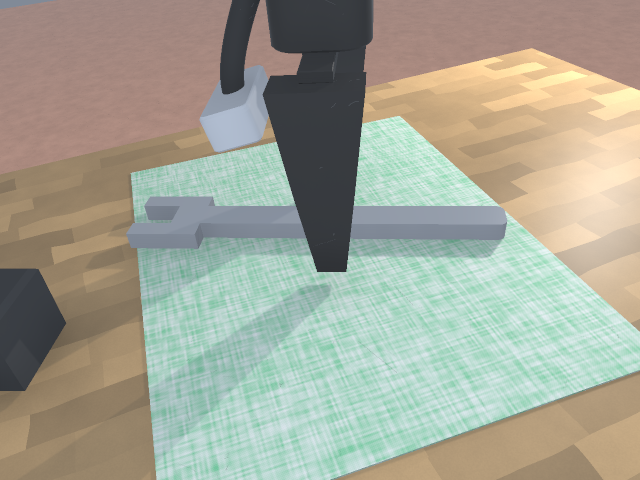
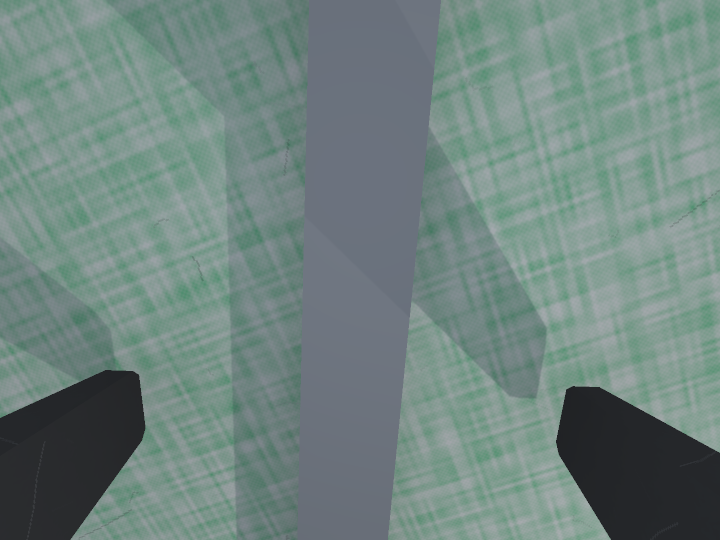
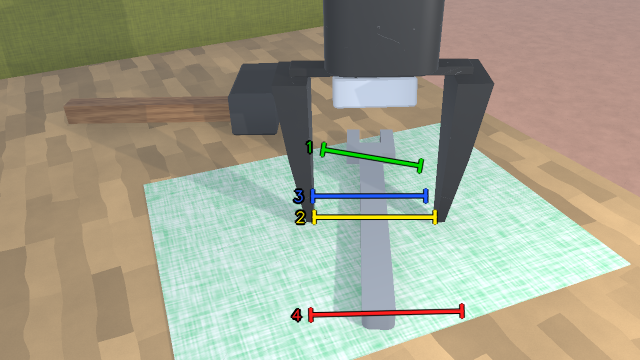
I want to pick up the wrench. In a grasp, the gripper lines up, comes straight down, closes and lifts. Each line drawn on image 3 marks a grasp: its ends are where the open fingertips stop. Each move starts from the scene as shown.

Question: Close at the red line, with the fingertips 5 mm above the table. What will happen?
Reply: It swings in the fingers, since they grip too far from its center of mass.

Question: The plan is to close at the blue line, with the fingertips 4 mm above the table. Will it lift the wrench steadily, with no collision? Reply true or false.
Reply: true

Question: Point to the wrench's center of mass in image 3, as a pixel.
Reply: (372, 197)

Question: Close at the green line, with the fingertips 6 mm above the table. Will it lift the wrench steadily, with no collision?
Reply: No.
